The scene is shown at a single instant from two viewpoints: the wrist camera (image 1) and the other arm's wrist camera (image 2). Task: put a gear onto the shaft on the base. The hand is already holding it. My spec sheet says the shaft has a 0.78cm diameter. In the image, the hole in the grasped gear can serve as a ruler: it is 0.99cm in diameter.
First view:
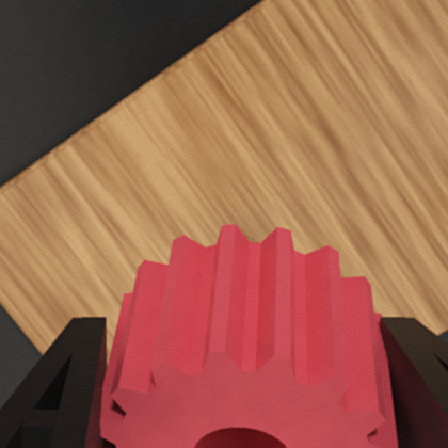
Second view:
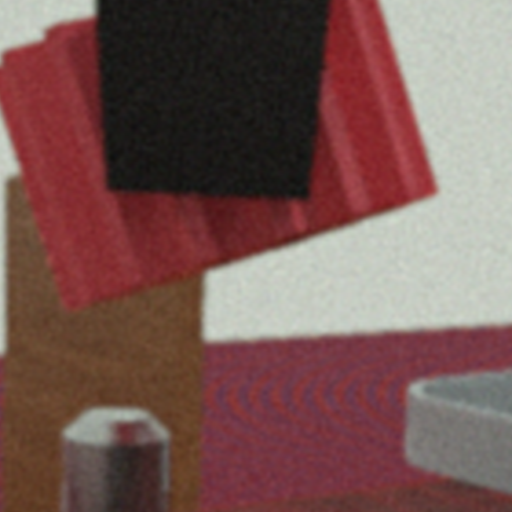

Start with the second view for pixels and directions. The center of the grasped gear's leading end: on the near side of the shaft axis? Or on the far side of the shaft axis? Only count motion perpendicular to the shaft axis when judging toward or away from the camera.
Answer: Far side
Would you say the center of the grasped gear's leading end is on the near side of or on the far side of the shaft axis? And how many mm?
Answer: Far side, 3.1 mm
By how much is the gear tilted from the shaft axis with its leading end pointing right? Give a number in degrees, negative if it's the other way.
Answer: +20
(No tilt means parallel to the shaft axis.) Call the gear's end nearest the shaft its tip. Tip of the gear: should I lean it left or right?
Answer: Left.
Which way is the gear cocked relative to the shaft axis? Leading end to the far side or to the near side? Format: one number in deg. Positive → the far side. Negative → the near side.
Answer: -8
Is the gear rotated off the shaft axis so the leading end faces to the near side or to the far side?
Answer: Near side
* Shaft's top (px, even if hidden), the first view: (265, 357)
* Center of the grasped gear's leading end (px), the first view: (249, 326)
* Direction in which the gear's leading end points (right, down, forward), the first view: [0.12, -0.55, 0.82]
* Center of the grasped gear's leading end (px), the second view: (255, 252)
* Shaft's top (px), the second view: (116, 414)
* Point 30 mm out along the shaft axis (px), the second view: (125, 4)
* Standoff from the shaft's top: 12.3 mm
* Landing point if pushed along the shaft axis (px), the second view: (249, 410)
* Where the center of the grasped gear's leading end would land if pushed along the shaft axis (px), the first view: (240, 286)
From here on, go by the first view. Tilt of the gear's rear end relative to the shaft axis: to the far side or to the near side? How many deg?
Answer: Far side, 18 deg
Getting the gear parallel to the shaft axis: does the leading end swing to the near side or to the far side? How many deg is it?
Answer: Far side, 18 deg
